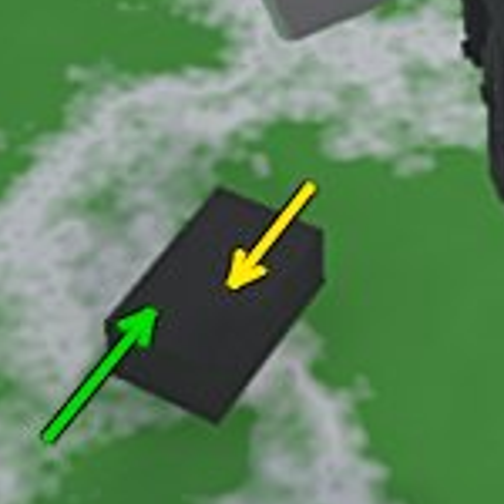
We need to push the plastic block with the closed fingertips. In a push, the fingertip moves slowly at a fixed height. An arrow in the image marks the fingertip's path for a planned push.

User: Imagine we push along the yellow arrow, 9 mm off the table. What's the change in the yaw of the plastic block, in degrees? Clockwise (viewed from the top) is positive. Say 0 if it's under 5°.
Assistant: 0
